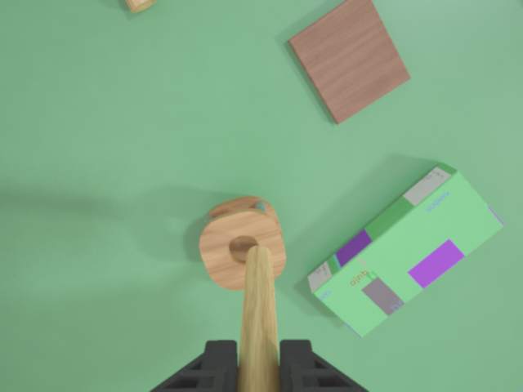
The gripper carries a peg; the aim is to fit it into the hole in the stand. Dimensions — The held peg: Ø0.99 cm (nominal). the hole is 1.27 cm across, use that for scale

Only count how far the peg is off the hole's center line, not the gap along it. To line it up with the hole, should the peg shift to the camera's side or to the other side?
the other side
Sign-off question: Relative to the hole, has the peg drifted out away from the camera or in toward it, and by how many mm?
In toward the camera, 1.2 mm
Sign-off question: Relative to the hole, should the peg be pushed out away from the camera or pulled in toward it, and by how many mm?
Out away from the camera, 1.2 mm
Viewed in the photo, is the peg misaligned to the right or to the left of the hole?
Right
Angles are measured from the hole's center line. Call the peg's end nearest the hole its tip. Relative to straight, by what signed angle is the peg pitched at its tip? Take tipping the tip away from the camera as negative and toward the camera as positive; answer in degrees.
-2°
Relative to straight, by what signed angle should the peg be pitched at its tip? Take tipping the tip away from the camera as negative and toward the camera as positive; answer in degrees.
+2°
